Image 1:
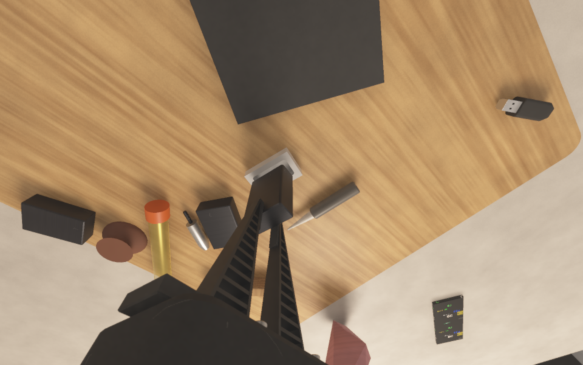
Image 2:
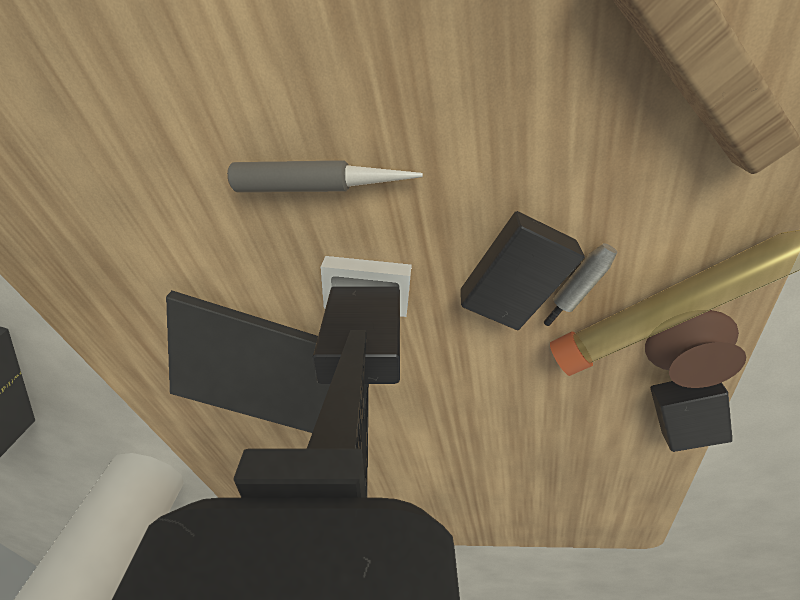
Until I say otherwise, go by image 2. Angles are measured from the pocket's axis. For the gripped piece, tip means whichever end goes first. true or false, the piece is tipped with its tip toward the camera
false

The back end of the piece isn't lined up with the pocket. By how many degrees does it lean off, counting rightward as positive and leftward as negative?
+4°

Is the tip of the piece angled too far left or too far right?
Too far left

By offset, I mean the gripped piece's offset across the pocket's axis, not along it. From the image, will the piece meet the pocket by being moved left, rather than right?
Yes

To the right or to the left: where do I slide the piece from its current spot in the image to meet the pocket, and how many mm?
To the left, 1.1 mm

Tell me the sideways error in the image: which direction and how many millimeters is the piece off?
Right, 1.1 mm

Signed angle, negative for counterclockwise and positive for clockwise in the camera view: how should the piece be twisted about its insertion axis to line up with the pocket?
4°

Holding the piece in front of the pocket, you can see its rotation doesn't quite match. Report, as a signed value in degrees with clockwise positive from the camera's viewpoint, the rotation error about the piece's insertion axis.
-4 degrees
